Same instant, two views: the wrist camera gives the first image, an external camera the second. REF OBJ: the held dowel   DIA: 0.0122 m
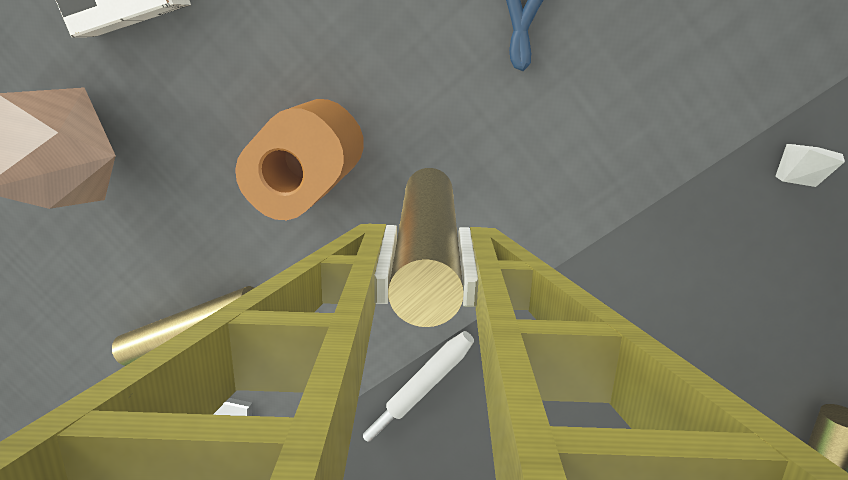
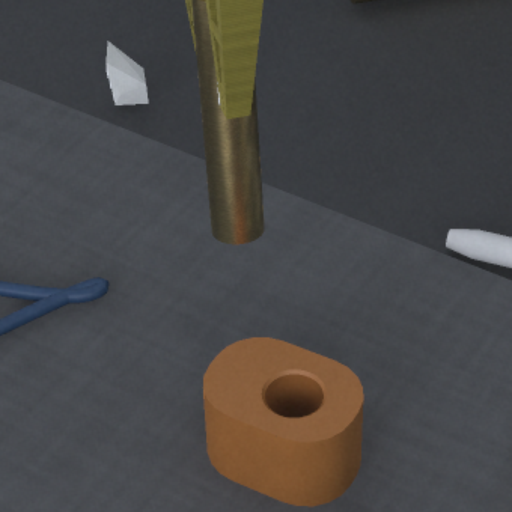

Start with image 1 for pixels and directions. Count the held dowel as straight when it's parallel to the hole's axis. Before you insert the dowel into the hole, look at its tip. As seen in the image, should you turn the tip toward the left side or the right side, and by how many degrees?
The right side, 9 degrees

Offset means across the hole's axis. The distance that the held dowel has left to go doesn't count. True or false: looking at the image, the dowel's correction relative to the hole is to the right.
False

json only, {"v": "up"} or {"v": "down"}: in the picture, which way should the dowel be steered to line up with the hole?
{"v": "up"}

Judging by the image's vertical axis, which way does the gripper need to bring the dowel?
Up
